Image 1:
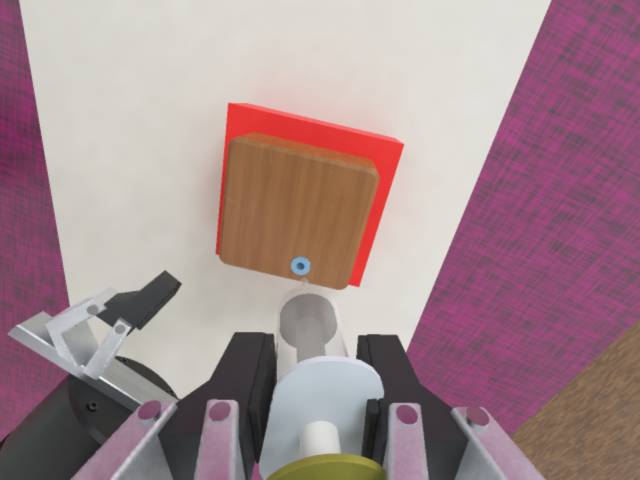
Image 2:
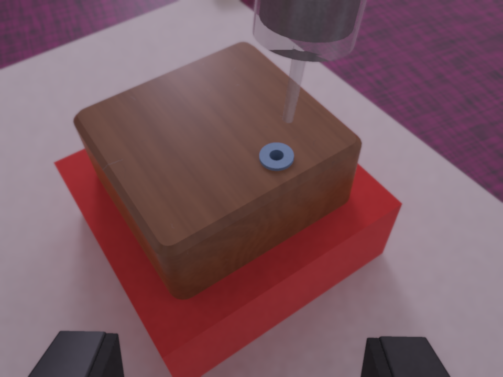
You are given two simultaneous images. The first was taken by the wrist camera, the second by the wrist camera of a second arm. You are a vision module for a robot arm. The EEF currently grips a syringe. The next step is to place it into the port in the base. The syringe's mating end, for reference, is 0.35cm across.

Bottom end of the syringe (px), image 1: (304, 280)
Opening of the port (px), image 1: (300, 266)
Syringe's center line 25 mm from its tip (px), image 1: (307, 313)
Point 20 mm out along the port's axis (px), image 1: (294, 287)
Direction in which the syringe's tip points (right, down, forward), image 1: [-0.10, -0.39, 0.91]
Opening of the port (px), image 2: (276, 155)
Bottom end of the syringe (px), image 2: (287, 119)
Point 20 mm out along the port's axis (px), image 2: (277, 101)
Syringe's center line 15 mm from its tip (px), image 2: (297, 69)
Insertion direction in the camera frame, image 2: [0.03, 0.60, 0.80]
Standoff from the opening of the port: 11.8 mm
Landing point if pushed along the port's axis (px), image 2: (286, 150)
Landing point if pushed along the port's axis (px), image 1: (307, 267)
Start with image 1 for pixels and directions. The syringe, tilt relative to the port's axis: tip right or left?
Left
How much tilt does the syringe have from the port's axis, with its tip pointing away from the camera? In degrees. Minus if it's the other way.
3
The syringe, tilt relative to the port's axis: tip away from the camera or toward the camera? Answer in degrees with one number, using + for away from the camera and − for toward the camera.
3
